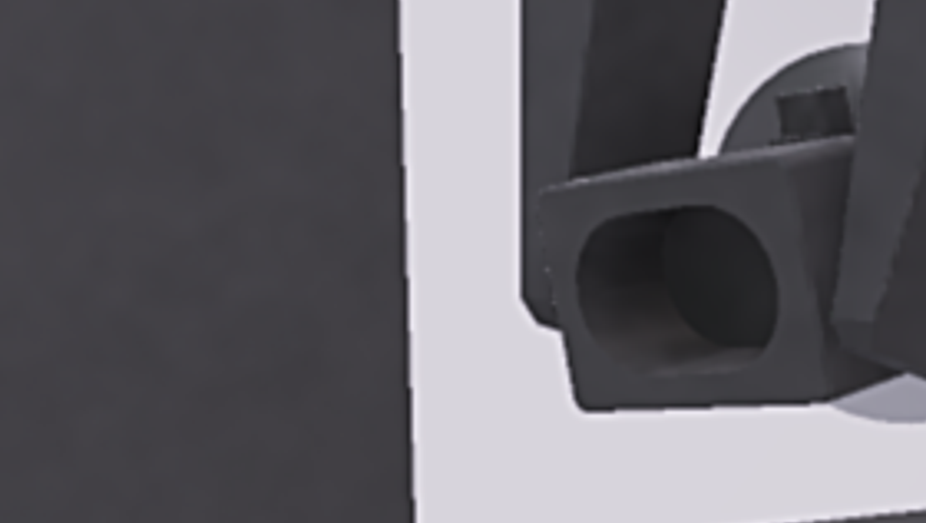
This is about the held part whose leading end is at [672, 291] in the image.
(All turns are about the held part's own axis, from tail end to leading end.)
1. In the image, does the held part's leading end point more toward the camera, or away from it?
Toward

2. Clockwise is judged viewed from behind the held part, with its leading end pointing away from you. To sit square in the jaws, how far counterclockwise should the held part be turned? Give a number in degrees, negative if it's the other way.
7

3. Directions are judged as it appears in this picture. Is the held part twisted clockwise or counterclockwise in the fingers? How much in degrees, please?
Counterclockwise, 7 degrees

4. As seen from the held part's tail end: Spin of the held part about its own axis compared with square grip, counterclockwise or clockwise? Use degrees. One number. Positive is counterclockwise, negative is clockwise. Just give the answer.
-7

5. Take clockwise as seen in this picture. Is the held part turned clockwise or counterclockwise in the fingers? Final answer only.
Counterclockwise
